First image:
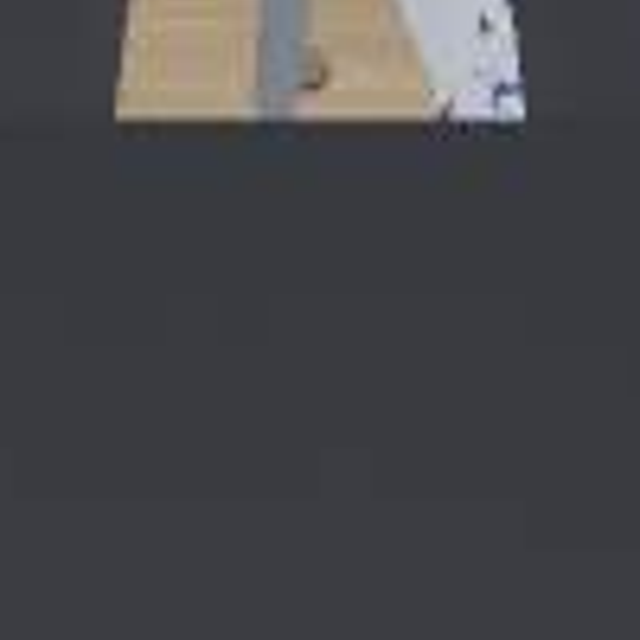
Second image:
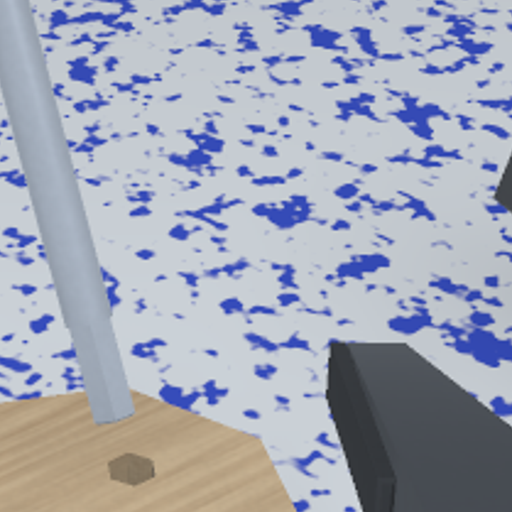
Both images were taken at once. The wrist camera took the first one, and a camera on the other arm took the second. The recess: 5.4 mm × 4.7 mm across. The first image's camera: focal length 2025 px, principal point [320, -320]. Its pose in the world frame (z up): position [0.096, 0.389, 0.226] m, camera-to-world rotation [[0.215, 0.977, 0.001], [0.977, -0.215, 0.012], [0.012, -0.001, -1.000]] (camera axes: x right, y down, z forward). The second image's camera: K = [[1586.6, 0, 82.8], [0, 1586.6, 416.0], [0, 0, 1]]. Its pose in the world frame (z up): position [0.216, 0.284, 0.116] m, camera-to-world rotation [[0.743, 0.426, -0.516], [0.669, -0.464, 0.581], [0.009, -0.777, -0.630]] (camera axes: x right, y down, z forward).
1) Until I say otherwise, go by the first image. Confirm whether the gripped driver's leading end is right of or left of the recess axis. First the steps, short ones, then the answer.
Tip at [275, 102], recess at [308, 71]
Gap along the axis ≈ 9.4 mm
Pushed straight in, it lands at [276, 84]
Its miss has a component of 31.9 px left
Scale that way ≈ 9.27 px/mm
Offset = 31.9 / 9.27 = 3.4 mm
Final answer: left
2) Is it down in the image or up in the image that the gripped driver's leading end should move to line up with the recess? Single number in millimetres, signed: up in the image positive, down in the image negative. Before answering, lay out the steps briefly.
Tip at [275, 102], recess at [308, 71]
Gap along the axis ≈ 9.4 mm
Pushed straight in, it lands at [276, 84]
Its miss has a component of 13.2 px down in the image
Scale that way ≈ 9.27 px/mm
Offset = 13.2 / 9.27 = 1.4 mm
Final answer: 1.4
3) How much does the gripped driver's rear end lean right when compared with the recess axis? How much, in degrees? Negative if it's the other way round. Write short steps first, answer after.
Tip at [275, 102]
20 mm back along its center line: [282, 32]
If it were straight, that would be at [273, 147]
The difference has a component of 8.5 px right
At about 10.64 px/mm, that's 8.5 / 10.64 = 0.8 mm
Its rear end leans asin(0.8 / 20) = 2° that way, so its tip points left
Final answer: 2
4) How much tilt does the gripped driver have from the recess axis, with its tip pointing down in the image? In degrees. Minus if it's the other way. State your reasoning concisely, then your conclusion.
Tip at [275, 102]
20 mm back along its center line: [282, 32]
If it were straight, that would be at [273, 147]
The difference has a component of 108.5 px up in the image
At about 10.64 px/mm, that's 108.5 / 10.64 = 10.2 mm
Its rear end leans asin(10.2 / 20) = 31° that way, so its tip points down in the image
Final answer: 31
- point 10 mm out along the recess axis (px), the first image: [309, 90]
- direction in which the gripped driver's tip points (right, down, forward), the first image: [-0.05, 0.51, 0.86]
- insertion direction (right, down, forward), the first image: [-0.01, 0.00, 1.00]
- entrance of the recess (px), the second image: [131, 469]
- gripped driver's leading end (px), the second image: [115, 418]
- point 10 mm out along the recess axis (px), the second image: [134, 393]
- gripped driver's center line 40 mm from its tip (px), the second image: [7, 16]
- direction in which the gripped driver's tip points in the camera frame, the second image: [0.26, 0.94, 0.20]
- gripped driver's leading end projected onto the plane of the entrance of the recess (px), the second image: [113, 489]
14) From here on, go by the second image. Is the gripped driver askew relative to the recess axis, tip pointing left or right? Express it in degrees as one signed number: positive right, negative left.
16
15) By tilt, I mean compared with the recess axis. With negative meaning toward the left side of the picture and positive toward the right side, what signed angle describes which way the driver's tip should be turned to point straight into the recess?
-16°
